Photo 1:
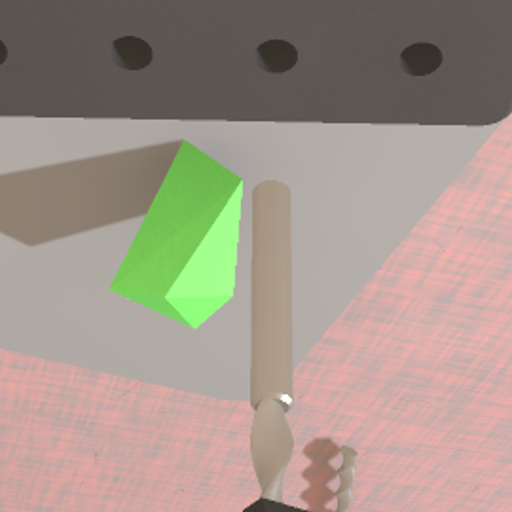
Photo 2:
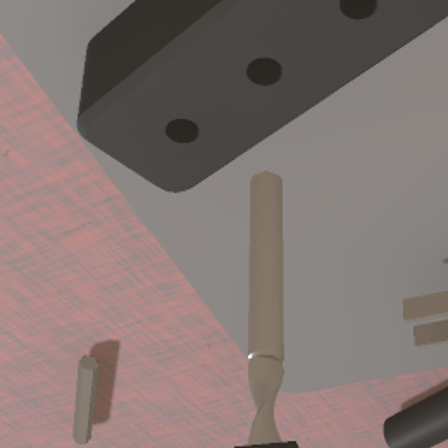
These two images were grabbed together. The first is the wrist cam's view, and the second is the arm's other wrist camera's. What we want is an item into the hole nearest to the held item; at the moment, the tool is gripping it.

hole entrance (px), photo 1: (276, 56)
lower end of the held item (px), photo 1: (271, 190)
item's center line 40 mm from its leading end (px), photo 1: (272, 456)
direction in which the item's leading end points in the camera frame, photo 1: [0.00, -0.86, 0.50]
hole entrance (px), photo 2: (264, 71)
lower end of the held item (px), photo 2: (266, 180)
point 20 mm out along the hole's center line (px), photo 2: (264, 160)
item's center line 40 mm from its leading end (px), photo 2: (265, 403)
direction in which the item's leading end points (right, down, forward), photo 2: [0.00, -0.86, 0.50]
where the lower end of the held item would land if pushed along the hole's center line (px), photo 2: (266, 69)
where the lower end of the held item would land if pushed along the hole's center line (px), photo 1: (271, 57)
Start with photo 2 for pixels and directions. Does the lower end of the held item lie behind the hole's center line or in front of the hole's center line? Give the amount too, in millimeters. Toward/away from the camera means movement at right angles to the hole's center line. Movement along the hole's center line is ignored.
in front, 0.6 mm
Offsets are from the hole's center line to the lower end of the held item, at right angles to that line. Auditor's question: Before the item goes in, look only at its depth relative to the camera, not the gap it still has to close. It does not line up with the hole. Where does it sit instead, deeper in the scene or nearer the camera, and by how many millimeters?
Nearer the camera, 0.6 mm
